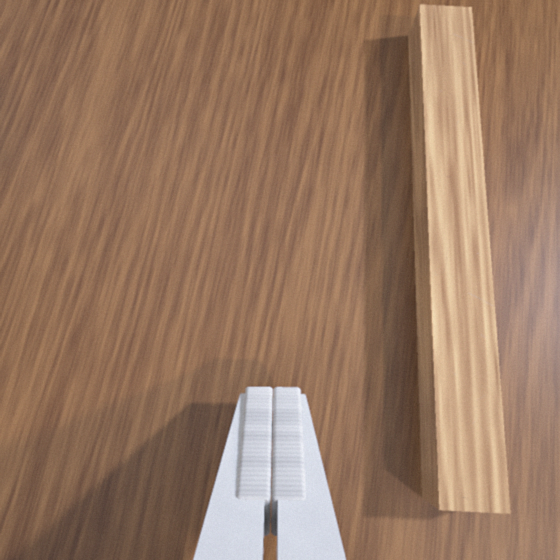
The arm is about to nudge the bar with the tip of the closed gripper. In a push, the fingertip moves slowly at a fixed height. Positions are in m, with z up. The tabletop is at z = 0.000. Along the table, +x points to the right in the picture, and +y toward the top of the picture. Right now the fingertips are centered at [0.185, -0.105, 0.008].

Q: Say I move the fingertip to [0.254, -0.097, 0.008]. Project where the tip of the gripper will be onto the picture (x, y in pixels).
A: [524, 373]

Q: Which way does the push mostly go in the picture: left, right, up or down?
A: right

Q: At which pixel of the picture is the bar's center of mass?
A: [449, 227]

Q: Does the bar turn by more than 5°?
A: Yes

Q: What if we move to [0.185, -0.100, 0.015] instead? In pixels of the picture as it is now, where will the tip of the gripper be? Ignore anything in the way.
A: [272, 383]
